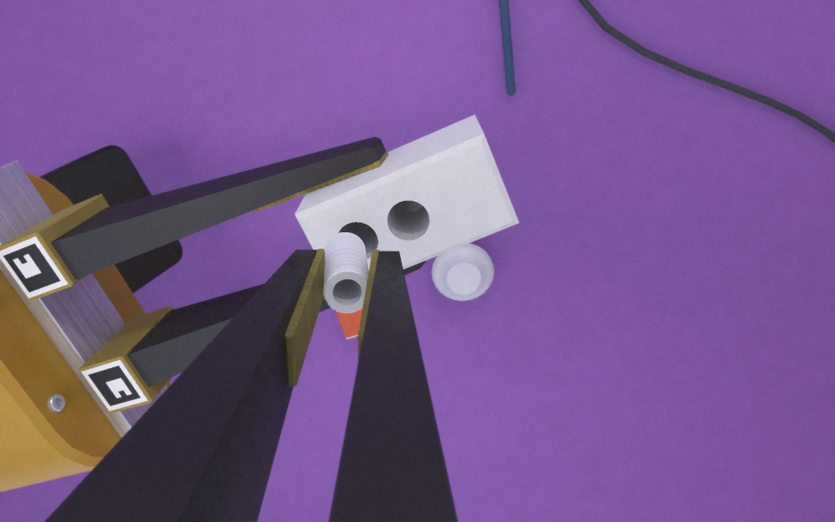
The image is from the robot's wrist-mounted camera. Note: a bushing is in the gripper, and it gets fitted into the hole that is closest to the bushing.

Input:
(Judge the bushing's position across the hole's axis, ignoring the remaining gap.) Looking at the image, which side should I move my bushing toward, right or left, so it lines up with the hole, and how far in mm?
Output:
Right, 2.1 mm
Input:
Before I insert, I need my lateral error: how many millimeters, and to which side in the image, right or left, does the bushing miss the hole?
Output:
2.1 mm, left
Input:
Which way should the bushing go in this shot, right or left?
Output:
It should go right.
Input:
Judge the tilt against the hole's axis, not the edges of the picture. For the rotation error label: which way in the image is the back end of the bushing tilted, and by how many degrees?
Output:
Right, 7°
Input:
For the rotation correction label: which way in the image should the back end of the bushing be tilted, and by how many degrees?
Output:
Left, 7°
